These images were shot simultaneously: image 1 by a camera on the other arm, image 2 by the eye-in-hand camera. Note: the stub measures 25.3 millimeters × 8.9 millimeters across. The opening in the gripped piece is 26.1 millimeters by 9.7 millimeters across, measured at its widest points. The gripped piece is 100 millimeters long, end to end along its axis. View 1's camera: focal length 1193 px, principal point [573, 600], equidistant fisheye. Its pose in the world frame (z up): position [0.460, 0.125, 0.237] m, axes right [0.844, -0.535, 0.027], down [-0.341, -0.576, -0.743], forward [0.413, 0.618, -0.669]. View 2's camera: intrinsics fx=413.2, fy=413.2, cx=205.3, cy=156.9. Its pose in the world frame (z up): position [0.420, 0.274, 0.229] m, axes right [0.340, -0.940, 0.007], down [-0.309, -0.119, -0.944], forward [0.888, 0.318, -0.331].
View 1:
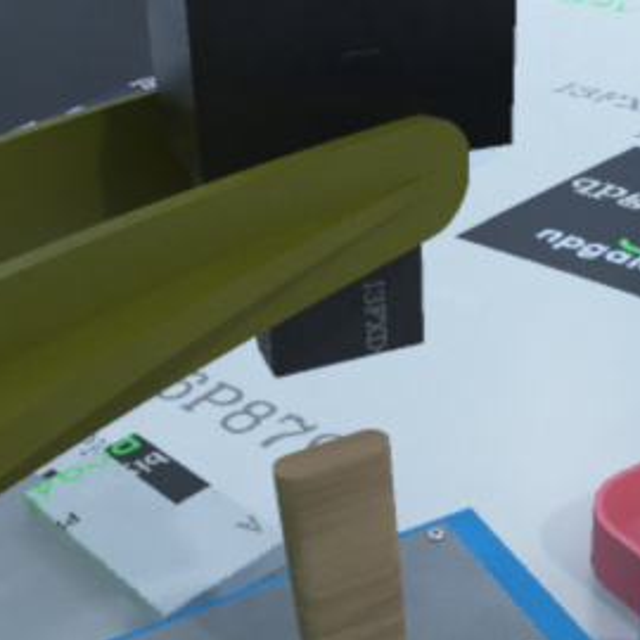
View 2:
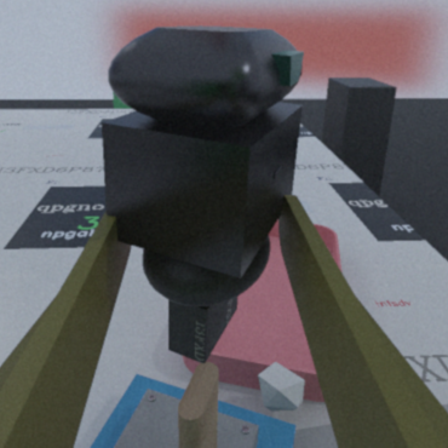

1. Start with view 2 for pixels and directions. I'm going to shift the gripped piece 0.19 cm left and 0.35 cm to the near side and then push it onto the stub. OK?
Not yet. Twist the gripped piece 5° counterclockwise, as seen from its top. Then make that move, and push it straight on.
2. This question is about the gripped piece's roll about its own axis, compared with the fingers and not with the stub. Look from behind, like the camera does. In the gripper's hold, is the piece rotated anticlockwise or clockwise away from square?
It's rotated clockwise by 25 degrees.
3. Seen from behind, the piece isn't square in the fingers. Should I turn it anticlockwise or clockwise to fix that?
anticlockwise
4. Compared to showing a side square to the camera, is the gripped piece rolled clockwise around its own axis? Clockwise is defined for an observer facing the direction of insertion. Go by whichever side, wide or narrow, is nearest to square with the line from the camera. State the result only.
Yes
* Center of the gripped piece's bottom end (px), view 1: [340, 344]
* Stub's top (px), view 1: [331, 453]
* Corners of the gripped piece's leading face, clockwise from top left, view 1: [256, 346], [401, 312], [426, 344], [274, 380]
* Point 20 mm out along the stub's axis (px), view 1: [321, 368]
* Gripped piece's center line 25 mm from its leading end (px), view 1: [332, 226]
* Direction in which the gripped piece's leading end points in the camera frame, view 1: [-0.05, 0.73, 0.68]
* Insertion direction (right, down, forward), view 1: [-0.03, 0.74, 0.67]
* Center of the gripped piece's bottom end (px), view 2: [205, 327]
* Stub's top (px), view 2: [199, 388]
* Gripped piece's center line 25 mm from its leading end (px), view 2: [207, 266]
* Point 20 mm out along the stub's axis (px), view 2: [199, 344]
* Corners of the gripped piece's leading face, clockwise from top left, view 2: [205, 297], [238, 307], [204, 365], [166, 350]
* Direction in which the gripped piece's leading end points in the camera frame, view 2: [-0.04, 0.94, 0.33]
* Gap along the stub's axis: 2.42 cm
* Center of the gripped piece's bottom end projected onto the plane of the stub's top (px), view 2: [204, 380]
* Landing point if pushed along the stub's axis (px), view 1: [350, 448]
